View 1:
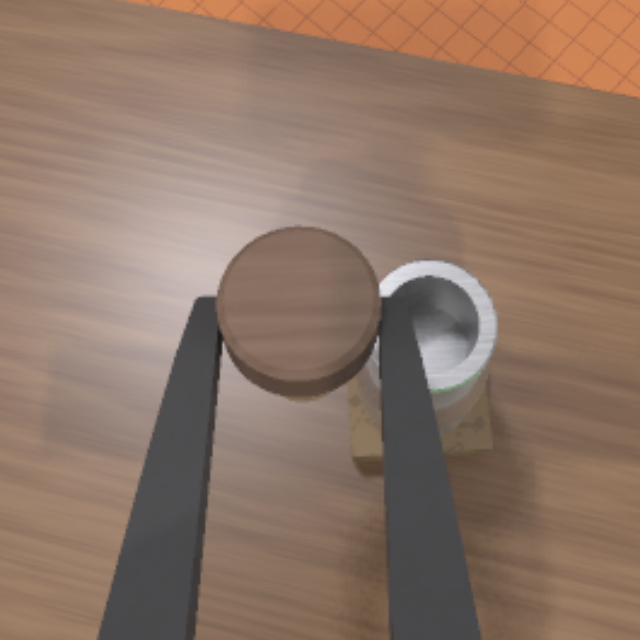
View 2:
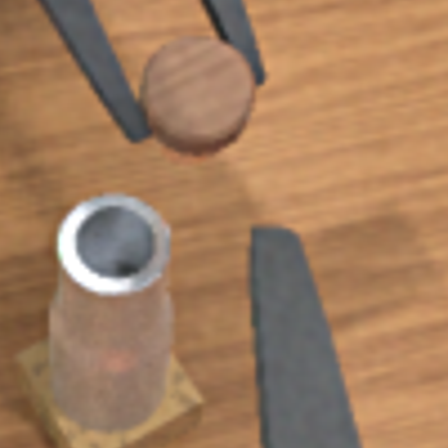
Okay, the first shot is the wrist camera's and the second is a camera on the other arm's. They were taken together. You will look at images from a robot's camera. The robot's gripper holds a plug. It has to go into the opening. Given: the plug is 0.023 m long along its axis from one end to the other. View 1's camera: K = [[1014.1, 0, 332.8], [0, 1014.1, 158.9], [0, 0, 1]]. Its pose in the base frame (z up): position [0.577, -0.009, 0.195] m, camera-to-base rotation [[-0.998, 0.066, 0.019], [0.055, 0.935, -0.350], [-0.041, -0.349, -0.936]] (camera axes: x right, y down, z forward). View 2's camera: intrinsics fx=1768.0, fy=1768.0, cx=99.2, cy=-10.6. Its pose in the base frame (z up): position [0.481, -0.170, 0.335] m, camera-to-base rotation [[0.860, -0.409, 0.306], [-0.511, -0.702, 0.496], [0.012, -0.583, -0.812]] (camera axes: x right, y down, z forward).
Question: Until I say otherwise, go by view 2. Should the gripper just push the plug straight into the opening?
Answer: Not yet. Swing the plug's tail end 3° left and 9° away from the camera, pivoting on its bottom. Move the plug 12.0 mm left and 16.6 mm towards the camera. Then slide it straight in.
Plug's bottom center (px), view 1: (303, 359)
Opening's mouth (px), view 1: (430, 323)
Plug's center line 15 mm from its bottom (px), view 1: (300, 322)
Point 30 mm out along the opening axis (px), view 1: (441, 277)
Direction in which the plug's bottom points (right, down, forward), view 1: [0.00, 0.50, 0.87]
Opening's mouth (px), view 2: (114, 242)
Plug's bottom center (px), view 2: (186, 134)
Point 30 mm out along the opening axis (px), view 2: (117, 162)
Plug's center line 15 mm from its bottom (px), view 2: (194, 104)
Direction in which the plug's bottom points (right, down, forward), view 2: [-0.05, 0.44, 0.90]
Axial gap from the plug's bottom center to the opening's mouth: 13.5 mm
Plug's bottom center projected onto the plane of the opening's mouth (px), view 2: (182, 170)
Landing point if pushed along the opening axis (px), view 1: (309, 373)

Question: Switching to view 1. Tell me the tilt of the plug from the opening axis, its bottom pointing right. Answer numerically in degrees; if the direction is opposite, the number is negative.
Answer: -2

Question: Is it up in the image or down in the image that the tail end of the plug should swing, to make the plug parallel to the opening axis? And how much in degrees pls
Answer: 9° down

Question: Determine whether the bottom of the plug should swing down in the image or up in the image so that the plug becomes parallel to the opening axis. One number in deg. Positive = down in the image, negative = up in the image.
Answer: -9
